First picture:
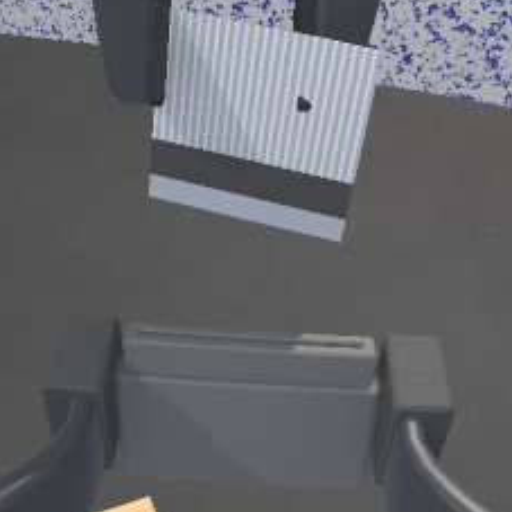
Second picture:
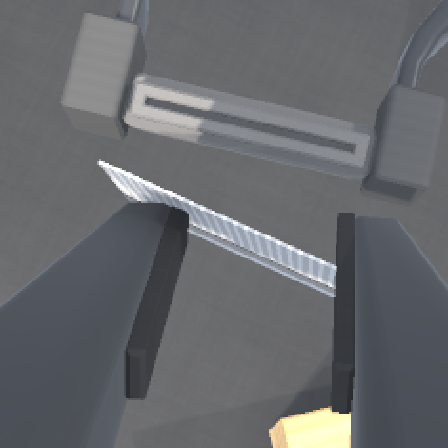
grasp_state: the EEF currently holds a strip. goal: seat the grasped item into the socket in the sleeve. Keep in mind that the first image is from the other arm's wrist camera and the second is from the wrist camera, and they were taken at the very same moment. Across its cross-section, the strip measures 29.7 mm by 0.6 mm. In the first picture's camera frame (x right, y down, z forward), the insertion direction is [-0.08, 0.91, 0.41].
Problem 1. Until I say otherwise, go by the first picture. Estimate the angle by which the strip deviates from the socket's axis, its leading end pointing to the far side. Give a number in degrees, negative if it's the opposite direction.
10

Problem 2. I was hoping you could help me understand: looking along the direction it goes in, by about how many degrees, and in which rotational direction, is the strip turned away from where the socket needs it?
11° clockwise

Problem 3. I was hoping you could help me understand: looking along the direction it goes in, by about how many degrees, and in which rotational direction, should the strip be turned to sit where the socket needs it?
11° counterclockwise

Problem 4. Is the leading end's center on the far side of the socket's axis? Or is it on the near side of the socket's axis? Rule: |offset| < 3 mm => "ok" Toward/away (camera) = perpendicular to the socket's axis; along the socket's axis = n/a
far side

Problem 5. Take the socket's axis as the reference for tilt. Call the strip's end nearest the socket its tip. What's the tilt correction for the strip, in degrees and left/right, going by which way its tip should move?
4° right

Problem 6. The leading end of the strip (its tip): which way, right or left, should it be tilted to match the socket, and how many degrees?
Right, 4°

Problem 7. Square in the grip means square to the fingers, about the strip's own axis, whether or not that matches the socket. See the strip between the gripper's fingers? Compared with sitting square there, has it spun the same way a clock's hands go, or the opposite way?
It has spun the same way as a clock's hands, by 20°.

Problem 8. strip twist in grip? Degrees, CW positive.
+20°
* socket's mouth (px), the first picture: (251, 338)
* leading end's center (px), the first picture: (243, 217)
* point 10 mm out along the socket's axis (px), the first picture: (255, 274)
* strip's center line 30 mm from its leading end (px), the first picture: (270, 27)
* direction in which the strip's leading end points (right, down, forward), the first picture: [-0.15, 0.82, 0.55]
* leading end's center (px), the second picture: (236, 250)
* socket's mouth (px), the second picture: (249, 124)
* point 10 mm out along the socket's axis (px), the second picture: (248, 121)
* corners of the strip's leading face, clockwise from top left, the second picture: (140, 205), (335, 292), (333, 297), (138, 209)
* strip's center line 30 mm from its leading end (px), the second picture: (221, 216)
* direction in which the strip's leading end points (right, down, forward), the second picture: [0.00, 0.19, 0.98]
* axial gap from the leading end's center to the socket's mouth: 10.1 mm
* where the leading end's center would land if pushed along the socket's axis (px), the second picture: (238, 246)
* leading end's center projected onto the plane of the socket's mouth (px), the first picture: (240, 277)
